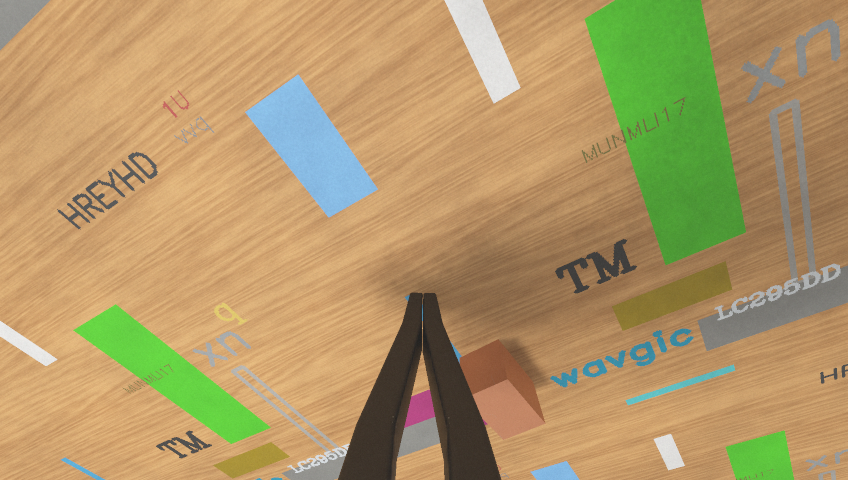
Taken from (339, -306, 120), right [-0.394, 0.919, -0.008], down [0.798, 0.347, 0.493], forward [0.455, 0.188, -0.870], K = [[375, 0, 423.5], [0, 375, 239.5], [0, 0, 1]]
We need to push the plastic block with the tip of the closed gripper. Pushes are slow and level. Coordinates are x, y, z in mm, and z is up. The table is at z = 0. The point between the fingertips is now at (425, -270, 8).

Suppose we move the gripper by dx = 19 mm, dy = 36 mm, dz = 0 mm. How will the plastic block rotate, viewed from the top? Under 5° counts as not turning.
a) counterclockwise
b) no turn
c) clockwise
b

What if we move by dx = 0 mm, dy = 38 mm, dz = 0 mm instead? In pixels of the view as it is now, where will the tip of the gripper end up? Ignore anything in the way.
(508, 337)

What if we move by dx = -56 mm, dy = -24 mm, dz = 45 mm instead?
(422, 216)
